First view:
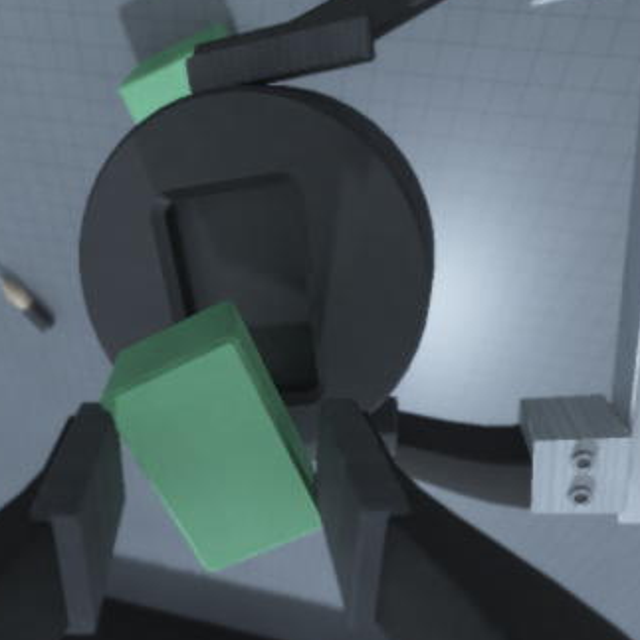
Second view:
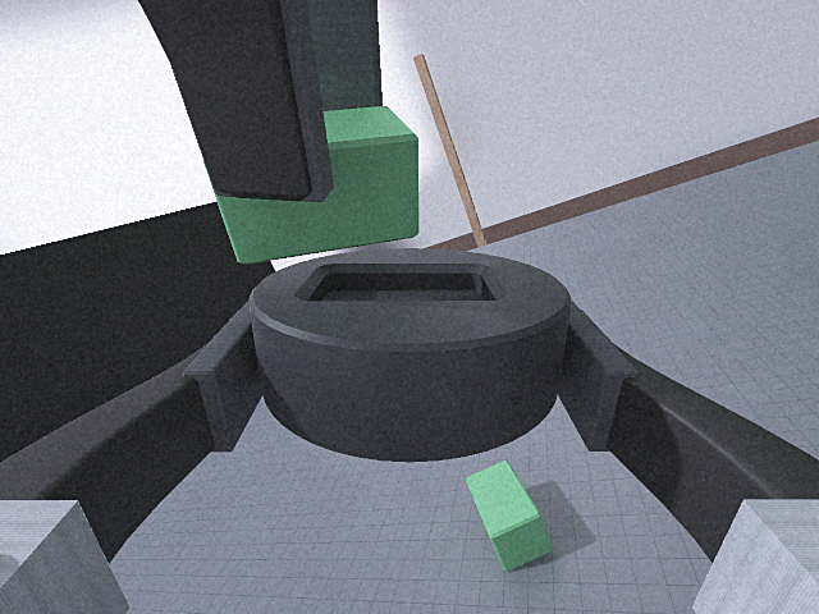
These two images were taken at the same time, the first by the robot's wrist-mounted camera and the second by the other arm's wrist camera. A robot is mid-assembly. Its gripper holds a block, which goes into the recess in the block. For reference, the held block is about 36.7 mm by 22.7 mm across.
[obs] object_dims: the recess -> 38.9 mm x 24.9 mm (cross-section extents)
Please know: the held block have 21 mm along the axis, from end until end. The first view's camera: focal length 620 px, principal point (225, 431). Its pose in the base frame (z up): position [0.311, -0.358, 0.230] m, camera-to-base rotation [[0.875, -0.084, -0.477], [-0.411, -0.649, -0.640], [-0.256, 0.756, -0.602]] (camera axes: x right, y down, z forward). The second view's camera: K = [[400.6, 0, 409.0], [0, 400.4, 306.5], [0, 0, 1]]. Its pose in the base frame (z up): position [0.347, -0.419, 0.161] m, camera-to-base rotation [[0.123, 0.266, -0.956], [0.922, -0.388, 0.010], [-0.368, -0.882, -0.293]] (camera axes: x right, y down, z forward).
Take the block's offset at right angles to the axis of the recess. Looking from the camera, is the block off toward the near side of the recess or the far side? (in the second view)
Far side
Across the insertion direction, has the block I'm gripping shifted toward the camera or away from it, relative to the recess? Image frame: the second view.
It has shifted away from the camera.
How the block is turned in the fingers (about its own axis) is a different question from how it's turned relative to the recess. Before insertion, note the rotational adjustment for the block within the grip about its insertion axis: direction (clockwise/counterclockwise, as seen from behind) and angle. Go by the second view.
Clockwise, 26°
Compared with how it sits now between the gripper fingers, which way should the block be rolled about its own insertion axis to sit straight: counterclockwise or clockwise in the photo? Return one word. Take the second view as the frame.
clockwise
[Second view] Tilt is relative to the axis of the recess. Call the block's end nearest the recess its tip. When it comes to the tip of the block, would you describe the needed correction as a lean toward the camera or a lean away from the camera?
Toward
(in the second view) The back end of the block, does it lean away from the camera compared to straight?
No
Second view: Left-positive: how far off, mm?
16.3 mm
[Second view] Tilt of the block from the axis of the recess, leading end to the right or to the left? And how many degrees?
3° right
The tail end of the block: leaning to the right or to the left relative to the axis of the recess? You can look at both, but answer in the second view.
left
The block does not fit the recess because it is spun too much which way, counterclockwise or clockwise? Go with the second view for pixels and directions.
counterclockwise
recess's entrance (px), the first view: (240, 303)
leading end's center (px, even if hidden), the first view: (219, 410)
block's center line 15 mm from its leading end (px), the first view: (219, 448)
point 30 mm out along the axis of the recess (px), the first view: (180, 362)
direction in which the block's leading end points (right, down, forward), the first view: [-0.02, -0.45, 0.89]
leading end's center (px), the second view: (326, 226)
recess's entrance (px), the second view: (402, 279)
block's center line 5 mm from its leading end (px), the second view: (323, 205)
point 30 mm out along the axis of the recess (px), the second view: (401, 133)
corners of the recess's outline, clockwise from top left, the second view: (326, 265), (480, 265), (501, 297), (301, 297)
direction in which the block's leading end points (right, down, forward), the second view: [0.02, 0.77, 0.64]
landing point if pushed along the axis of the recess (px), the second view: (330, 275)
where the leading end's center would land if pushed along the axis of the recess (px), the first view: (237, 386)
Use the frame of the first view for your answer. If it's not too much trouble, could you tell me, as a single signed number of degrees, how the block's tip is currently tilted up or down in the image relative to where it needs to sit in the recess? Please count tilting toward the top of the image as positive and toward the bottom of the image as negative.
-3°
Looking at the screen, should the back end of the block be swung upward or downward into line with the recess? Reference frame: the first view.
downward
